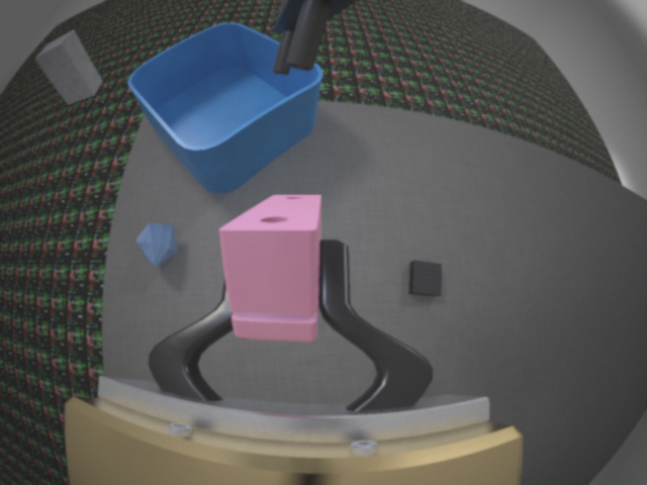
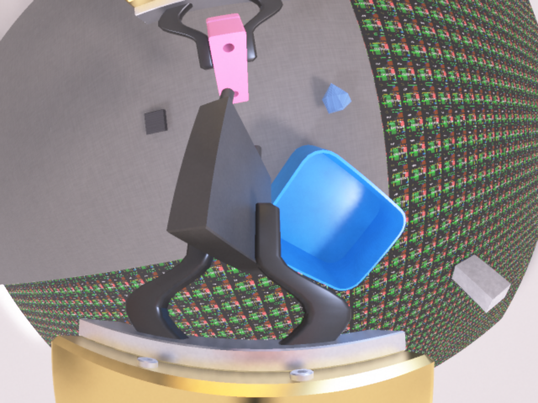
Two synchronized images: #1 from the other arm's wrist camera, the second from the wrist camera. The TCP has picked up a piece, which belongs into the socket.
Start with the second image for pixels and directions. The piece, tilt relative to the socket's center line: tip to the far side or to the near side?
Far side
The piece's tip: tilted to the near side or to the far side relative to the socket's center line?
Far side
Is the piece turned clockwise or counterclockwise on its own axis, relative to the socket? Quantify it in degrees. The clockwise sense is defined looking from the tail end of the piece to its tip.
Counterclockwise, 17°
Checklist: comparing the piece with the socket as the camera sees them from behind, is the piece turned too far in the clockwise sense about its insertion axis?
No
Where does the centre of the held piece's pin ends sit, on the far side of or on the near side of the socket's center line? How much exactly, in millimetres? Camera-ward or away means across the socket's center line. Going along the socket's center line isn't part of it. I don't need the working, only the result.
0.0 mm
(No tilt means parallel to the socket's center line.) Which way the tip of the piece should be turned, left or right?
It should be turned to the left.
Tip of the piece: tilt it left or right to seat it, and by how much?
Left by 12°
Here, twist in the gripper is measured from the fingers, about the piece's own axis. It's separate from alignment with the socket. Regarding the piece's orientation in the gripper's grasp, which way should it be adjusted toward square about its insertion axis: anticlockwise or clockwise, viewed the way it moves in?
Clockwise
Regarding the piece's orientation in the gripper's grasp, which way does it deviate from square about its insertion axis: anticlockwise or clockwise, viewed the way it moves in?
Anticlockwise
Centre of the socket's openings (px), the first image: (286, 206)
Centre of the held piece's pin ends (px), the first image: (287, 72)
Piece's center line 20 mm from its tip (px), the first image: (306, 4)
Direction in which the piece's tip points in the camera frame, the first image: [-0.25, 0.81, 0.53]
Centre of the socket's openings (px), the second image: (231, 73)
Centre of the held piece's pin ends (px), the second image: (243, 123)
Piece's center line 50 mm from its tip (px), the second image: (234, 226)
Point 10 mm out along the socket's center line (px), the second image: (234, 85)
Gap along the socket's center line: 35.8 mm
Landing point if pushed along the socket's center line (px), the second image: (231, 73)
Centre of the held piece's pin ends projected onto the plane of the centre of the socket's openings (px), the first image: (286, 206)
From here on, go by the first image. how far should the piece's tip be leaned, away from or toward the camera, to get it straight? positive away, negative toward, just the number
-17°
